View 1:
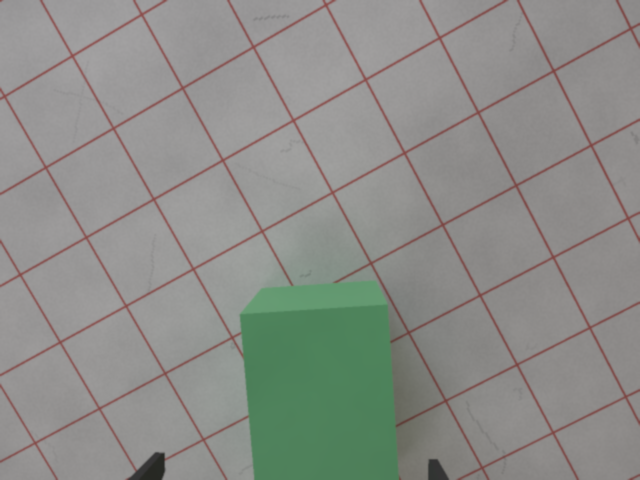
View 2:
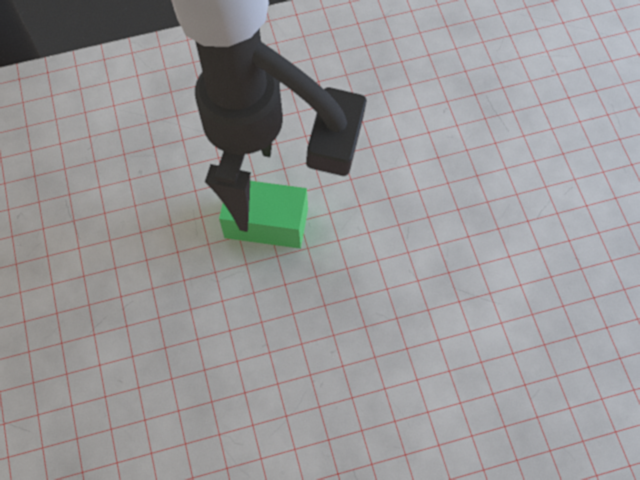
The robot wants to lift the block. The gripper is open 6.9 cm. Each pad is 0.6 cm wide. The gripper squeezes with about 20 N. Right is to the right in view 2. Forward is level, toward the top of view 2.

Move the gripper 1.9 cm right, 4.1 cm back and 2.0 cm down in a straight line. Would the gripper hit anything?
Yes.
